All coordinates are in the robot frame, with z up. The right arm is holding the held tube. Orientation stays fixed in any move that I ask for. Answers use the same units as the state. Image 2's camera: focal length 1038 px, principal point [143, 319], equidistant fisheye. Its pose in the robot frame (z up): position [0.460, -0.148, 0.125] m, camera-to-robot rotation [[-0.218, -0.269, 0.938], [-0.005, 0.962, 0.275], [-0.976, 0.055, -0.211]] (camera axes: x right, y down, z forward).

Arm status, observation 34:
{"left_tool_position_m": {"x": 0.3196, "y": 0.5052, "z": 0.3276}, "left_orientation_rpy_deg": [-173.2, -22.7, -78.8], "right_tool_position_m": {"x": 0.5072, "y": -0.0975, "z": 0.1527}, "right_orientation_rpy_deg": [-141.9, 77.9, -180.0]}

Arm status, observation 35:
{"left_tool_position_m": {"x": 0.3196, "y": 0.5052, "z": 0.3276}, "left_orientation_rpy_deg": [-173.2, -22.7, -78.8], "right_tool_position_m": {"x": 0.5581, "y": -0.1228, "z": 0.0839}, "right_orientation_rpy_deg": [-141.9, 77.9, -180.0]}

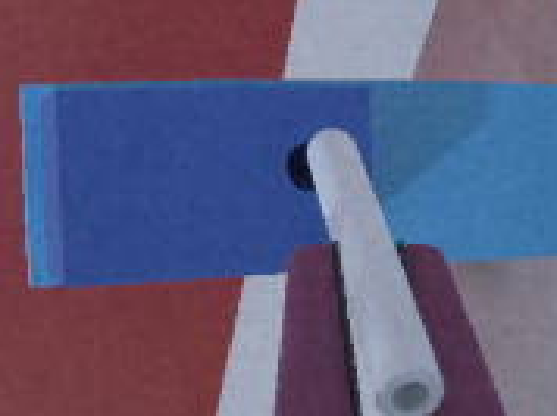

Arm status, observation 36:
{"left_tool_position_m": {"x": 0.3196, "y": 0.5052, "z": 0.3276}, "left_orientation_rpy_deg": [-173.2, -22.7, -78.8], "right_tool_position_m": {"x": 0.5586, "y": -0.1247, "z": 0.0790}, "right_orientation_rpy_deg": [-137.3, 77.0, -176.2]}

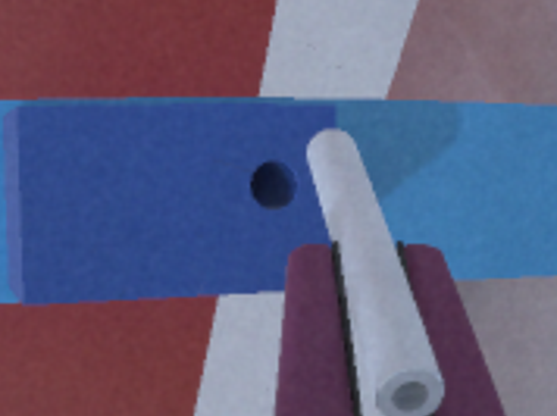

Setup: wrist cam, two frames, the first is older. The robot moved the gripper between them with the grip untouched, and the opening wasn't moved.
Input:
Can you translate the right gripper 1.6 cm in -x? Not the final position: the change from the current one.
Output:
{"x": -0.0160, "y": 0.0000, "z": 0.0000}

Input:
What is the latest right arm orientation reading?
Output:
[-137.3, 77.0, -176.2]
